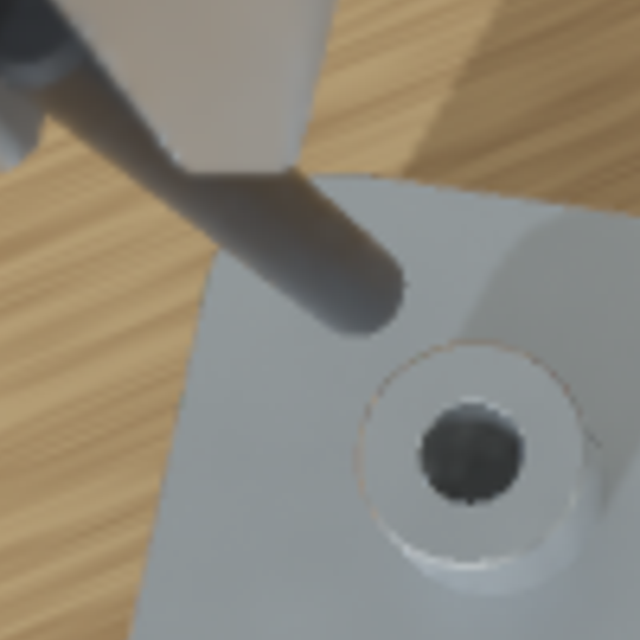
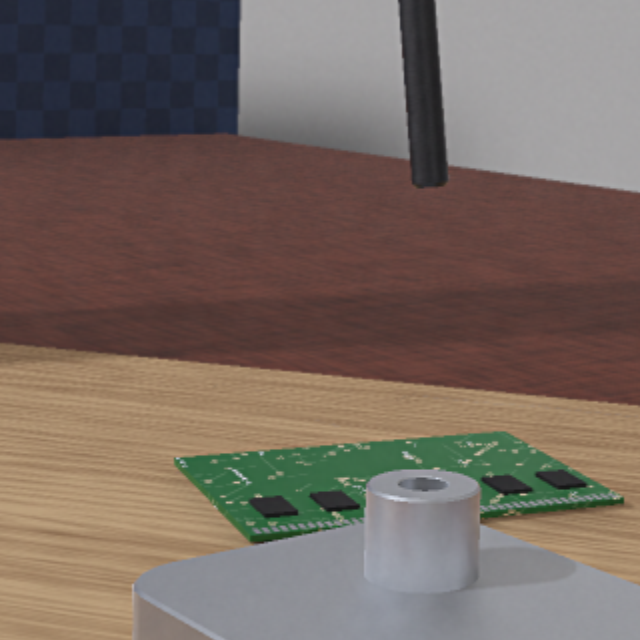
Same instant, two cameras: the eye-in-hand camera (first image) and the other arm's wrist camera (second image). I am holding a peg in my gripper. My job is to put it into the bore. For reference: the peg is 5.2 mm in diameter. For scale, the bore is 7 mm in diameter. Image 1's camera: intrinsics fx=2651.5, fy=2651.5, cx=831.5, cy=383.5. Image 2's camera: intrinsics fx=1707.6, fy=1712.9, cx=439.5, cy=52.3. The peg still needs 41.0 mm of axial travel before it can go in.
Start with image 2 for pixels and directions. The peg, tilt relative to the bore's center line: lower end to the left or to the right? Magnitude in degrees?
right, 6°
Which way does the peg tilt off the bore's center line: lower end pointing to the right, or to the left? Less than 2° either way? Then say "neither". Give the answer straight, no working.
right
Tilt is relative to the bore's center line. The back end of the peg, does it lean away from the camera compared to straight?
Yes
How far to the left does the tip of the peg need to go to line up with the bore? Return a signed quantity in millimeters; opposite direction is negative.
0.0
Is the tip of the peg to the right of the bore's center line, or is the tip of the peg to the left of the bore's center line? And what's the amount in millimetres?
0.0 mm
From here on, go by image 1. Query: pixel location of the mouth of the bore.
(471, 452)
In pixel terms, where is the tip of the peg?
(361, 292)
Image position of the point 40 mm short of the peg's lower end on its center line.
(44, 30)
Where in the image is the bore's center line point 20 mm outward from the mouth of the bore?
(427, 388)
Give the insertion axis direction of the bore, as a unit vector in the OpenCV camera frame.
[0.00, 0.22, 0.98]
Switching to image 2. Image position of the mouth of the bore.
(423, 483)
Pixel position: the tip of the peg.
(430, 187)
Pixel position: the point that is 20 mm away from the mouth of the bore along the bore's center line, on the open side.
(426, 339)
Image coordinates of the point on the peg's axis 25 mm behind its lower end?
(417, 7)
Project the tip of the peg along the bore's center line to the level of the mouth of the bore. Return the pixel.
(423, 482)
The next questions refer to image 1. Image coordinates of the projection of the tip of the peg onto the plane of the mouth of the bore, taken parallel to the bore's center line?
(465, 445)
